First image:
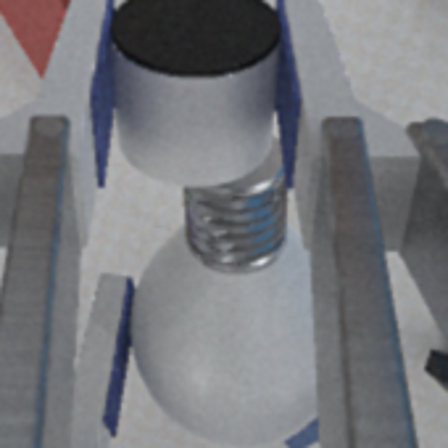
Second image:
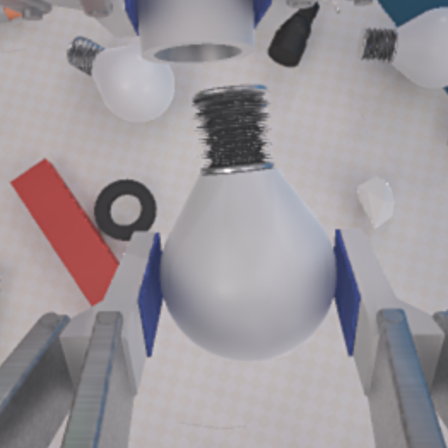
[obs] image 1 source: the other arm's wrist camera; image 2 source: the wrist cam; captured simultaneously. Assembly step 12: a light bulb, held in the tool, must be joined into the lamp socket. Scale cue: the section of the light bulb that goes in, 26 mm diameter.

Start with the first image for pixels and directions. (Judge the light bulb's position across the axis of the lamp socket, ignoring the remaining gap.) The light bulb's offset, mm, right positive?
9.3 mm
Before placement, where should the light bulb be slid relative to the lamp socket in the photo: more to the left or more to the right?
It should be slid more to the left.
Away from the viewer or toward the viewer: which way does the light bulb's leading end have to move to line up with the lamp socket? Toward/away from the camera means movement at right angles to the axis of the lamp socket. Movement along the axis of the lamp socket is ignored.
Toward
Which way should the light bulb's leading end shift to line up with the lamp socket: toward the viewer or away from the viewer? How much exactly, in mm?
5.5 mm toward
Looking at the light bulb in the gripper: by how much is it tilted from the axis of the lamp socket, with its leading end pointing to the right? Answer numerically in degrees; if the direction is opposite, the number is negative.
-3
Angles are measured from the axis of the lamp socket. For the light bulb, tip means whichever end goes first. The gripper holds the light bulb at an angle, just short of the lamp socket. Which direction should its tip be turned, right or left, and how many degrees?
Right, 3 degrees
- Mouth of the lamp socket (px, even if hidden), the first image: [194, 131]
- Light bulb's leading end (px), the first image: [234, 153]
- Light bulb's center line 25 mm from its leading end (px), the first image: [235, 230]
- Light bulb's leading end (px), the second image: [229, 91]
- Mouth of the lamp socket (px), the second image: [198, 54]
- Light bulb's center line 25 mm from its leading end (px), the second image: [237, 168]
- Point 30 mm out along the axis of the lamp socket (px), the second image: [204, 152]
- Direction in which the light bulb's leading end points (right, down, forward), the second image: [-0.10, -0.98, -0.14]
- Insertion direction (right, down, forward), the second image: [-0.06, -0.99, -0.14]
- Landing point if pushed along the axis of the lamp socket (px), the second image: [227, 56]
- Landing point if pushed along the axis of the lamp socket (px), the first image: [235, 117]
